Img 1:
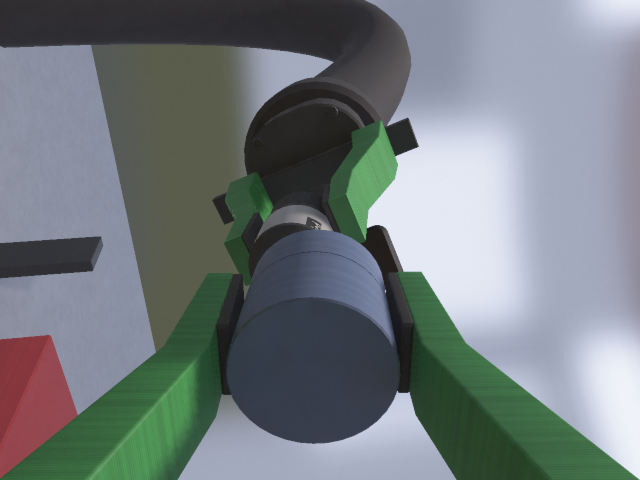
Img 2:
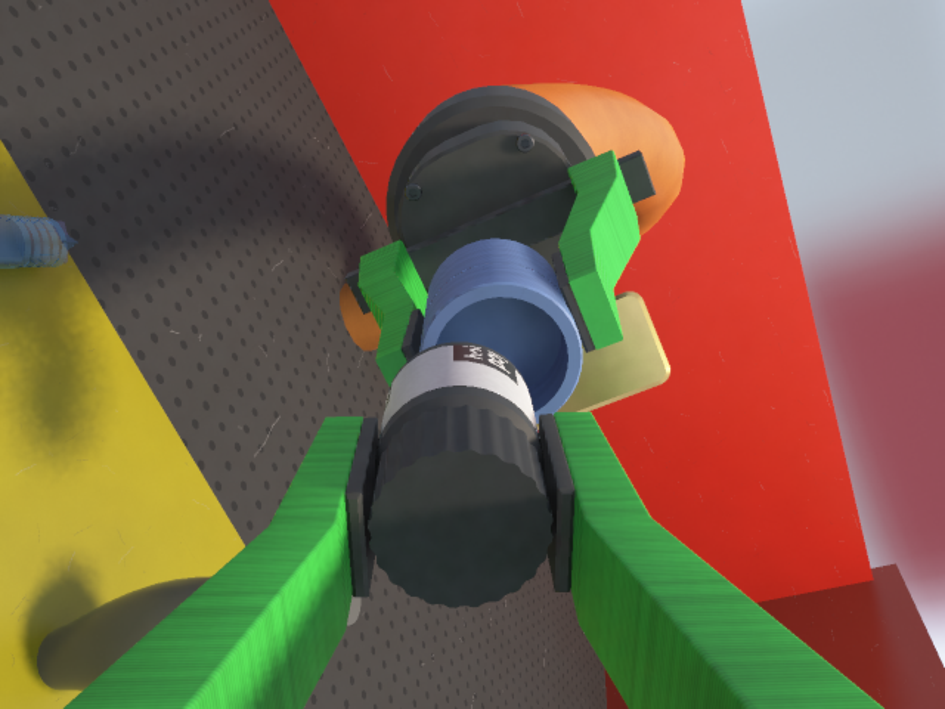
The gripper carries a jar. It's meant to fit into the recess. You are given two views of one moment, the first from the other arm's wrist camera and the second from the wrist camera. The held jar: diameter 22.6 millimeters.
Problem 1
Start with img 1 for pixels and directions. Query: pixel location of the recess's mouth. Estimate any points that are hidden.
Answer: (317, 290)

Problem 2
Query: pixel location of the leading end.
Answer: (291, 269)

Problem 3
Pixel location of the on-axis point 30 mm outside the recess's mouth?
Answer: (320, 240)

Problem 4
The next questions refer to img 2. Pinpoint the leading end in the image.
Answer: (458, 404)

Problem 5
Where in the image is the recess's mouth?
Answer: (501, 361)

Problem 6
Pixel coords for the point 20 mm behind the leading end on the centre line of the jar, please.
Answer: (459, 465)

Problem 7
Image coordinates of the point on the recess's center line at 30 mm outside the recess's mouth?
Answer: (510, 443)

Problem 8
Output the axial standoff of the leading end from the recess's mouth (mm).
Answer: 16

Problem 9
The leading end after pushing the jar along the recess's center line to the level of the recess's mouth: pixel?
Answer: (459, 364)

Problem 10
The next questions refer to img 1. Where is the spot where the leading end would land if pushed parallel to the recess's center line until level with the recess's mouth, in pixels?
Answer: (286, 300)

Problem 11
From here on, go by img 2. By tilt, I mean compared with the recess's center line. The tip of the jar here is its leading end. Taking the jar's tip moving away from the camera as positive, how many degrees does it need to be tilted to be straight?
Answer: -2°

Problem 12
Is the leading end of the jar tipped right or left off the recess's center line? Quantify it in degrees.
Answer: 1 degree left
